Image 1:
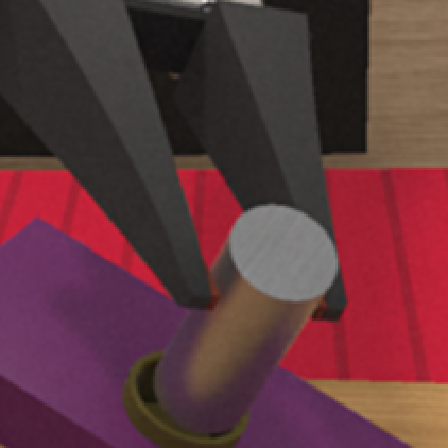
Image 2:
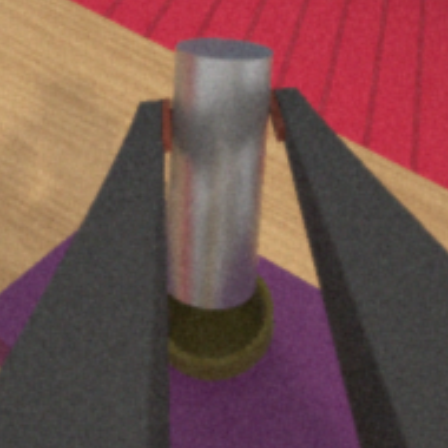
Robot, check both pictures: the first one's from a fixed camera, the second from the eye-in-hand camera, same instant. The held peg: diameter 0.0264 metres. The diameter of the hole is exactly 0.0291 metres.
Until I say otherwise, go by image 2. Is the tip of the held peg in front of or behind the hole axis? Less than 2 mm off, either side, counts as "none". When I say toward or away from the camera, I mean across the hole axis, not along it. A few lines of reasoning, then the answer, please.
Image 2: leading end at (209, 278), hole at (211, 305)
Image 1: leading end at (202, 388), hole at (189, 396)
Let g be the gap along the axis, d the offset away from image 2's camera, and s the offset to the right in image 2
s ≈ 0.0 mm
In image 2 it looks 6.8 mm out along the axis: 0.62 g + 0.78 d = 6.8
In image 1 it looks 3.3 mm out along the axis: 0.78 g - 0.5 d - 0.37 s = 3.3
Solving: g = 6.5 mm, d = 3.5 mm
So: Behind
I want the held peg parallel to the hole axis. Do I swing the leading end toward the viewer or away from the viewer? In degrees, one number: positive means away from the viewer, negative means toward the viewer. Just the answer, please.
+16
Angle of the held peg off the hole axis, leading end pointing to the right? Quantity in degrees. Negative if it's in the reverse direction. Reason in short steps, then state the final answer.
Leading end at (209, 278)
50 mm back along its center line: (220, 107)
If it were straight, that would be at (193, 134)
The difference has a component of 30.4 px to the right
At about 3.81 px/mm, that's 30.4 / 3.81 = 8.0 mm
Its tail end leans asin(8.0 / 50) = 9° that way, so its leading end points to the left
So: -9
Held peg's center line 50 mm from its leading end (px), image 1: (261, 289)
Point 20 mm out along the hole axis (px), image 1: (217, 342)
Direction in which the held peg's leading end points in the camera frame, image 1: [-0.28, 0.58, 0.76]
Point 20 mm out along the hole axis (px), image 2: (206, 253)
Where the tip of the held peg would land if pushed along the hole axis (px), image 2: (210, 295)
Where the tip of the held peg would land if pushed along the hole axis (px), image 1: (193, 405)
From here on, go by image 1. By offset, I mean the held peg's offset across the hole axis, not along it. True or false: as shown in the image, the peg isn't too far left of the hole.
True
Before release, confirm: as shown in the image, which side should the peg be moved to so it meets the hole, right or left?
Left
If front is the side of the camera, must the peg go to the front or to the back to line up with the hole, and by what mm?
To the back, 2.8 mm.
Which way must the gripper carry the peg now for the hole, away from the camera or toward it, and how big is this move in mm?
Away from the camera, 2.8 mm.
